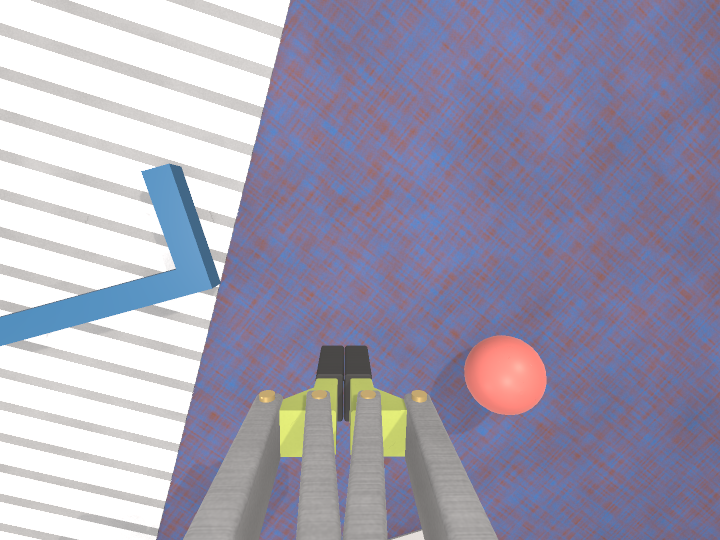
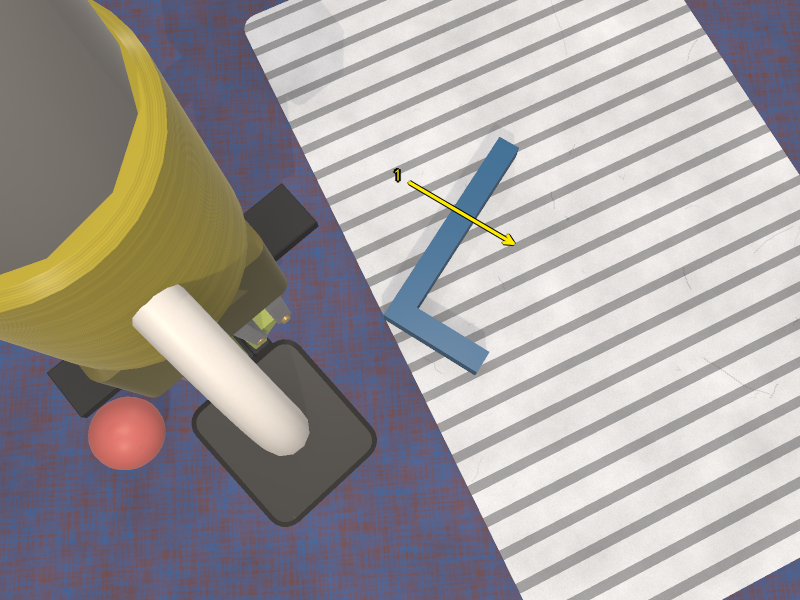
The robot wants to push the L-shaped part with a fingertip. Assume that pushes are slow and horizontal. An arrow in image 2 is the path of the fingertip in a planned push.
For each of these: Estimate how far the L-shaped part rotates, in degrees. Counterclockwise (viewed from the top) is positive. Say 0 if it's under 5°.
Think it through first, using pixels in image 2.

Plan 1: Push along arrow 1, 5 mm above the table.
Center of mass: [450, 261]
Path: [409, 182] to [512, 243]
Looking along the push, its line passes 31 mm left of the center of mass.
Pushing on the left turns it clockwise.
Answer: -38
